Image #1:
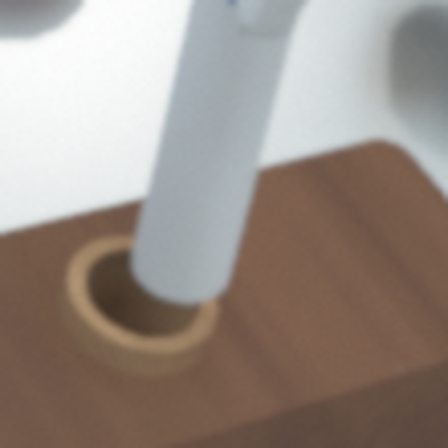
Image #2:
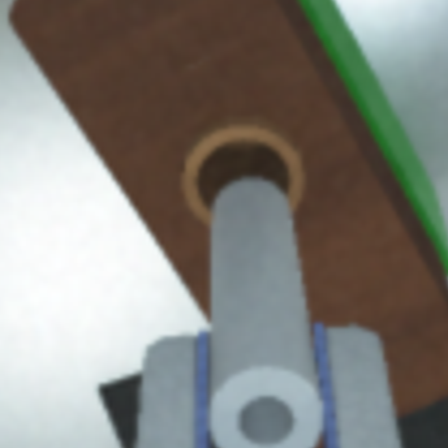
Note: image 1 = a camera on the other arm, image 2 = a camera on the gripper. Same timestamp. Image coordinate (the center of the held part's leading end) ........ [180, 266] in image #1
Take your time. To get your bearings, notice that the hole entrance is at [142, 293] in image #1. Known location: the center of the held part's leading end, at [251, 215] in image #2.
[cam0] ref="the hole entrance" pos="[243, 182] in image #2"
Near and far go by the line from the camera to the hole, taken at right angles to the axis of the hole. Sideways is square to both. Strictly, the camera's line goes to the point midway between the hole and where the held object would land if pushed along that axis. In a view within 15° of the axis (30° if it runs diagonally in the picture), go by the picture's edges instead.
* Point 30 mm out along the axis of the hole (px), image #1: [225, 90]
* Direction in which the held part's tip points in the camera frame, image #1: [-0.09, 0.73, 0.68]
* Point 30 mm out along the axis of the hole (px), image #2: [249, 294]
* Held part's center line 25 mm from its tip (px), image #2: [256, 290]
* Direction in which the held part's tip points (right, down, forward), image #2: [0.02, -0.31, 0.95]
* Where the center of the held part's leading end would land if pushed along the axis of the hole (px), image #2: [250, 202]
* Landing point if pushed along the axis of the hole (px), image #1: [170, 290]
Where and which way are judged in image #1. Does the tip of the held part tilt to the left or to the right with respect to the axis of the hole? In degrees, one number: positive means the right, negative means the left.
6
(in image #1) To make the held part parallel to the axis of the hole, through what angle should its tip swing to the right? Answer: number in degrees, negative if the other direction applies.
-6
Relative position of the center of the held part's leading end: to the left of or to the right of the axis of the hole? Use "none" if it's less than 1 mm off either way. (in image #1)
Right
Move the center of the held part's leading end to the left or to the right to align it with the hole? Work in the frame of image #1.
Left
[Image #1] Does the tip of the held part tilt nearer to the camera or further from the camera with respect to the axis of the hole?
Further
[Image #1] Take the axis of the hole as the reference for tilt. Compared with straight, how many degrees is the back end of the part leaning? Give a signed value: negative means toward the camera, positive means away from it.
-2°
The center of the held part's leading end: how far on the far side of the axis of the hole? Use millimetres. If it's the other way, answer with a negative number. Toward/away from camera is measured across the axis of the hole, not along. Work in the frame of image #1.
1.9
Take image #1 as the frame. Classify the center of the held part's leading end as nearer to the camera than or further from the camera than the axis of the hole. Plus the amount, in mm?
1.9 mm further
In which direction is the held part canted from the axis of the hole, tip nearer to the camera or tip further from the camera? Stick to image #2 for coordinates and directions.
Further
